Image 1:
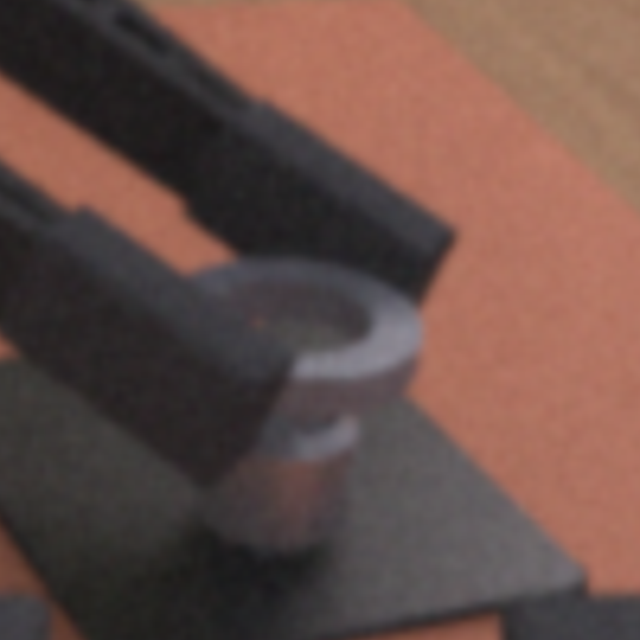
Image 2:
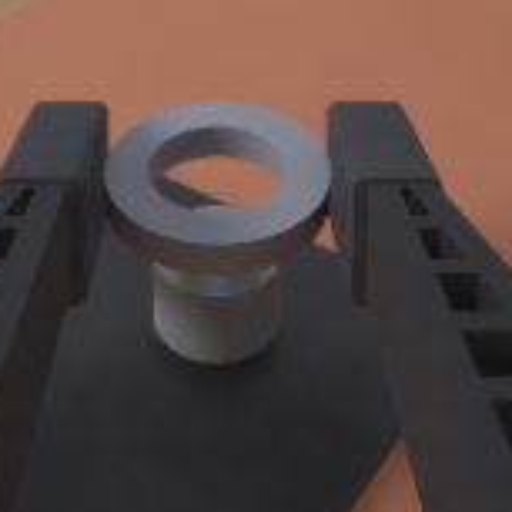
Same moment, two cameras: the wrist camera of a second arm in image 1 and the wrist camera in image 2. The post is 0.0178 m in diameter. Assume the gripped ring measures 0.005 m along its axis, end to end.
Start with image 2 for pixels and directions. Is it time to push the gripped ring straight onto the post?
Yes. It's lined up and straight, so guide it straight on.
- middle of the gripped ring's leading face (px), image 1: [288, 355]
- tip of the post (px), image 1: [282, 406]
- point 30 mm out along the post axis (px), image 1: [310, 171]
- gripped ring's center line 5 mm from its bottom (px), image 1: [293, 317]
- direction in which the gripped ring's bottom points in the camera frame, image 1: [-0.10, 0.91, 0.41]
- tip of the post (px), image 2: [217, 238]
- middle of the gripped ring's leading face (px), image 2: [217, 199]
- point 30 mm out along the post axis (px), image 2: [217, 50]
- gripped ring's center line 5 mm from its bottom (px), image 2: [217, 168]
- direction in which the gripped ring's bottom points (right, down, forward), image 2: [0.00, 0.89, 0.45]
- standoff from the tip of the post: 0.0067 m
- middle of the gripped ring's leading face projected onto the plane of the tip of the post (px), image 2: [217, 238]
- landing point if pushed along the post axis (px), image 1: [282, 406]
